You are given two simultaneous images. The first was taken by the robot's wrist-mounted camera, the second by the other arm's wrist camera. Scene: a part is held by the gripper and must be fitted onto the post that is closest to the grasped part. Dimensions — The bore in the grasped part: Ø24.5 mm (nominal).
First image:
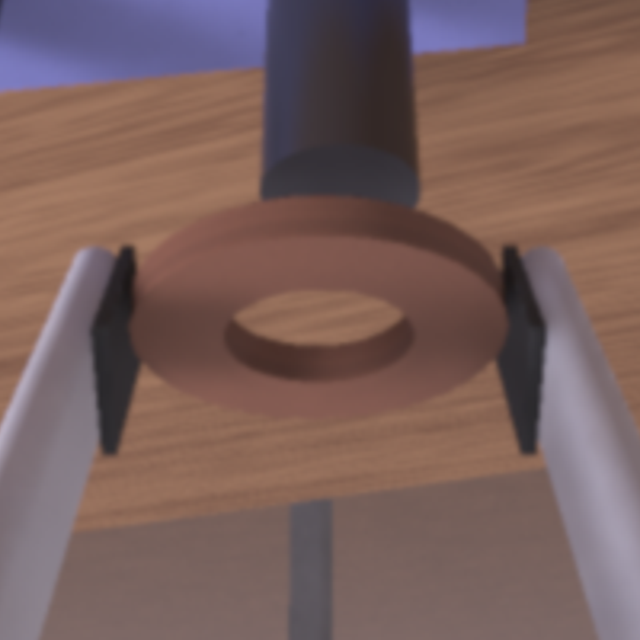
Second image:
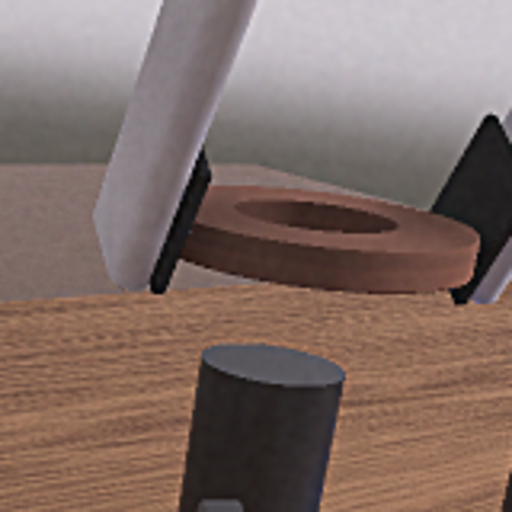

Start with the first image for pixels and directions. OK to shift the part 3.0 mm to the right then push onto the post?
Yes. It's already straight, so go ahead.
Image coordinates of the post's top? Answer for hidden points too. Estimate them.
[340, 194]
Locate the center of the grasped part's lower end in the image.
[318, 300]
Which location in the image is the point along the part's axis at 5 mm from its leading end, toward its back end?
[319, 334]
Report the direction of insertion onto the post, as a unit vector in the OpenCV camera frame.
[0.00, -0.81, 0.58]
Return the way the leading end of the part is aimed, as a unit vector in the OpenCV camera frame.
[-0.02, -0.81, 0.58]
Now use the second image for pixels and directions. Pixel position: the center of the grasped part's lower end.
[309, 254]
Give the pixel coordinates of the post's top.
[273, 363]
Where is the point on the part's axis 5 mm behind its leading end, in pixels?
[315, 221]
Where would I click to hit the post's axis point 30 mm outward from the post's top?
[307, 164]
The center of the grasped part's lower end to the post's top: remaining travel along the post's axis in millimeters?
17.0 mm
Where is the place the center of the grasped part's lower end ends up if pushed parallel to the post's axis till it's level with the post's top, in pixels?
[290, 363]
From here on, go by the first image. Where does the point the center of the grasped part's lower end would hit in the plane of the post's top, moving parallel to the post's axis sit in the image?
[318, 195]
